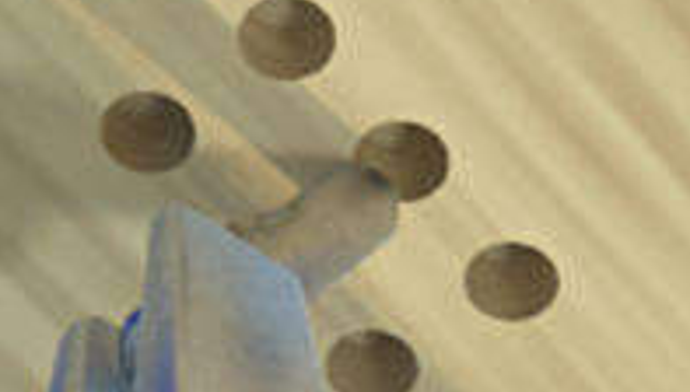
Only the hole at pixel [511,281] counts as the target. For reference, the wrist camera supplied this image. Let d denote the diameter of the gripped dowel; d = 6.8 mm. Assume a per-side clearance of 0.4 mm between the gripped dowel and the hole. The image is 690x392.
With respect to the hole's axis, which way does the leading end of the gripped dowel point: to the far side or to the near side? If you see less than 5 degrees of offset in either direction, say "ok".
Far side
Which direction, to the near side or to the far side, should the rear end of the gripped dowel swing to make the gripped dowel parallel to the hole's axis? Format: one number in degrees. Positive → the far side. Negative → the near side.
+18
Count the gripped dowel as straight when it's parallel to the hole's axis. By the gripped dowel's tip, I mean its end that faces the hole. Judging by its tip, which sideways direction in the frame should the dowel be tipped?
Left
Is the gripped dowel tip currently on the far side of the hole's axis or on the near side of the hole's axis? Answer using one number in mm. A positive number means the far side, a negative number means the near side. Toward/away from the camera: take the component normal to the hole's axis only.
-8.5
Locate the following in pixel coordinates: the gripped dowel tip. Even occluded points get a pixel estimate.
(362, 203)
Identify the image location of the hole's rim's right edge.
(560, 281)
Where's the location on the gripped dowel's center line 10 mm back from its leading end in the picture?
(309, 243)
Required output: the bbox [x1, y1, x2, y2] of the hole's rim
[462, 241, 560, 321]
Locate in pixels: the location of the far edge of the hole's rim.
(512, 321)
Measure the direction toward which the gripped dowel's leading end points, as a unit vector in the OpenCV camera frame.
[0.46, -0.07, 0.89]
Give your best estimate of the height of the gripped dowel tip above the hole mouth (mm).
1.4
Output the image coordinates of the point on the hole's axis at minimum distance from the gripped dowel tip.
(512, 293)
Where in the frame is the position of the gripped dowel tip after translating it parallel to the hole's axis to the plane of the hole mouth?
(362, 192)
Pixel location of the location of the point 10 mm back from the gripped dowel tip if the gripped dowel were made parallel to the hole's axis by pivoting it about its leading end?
(362, 285)
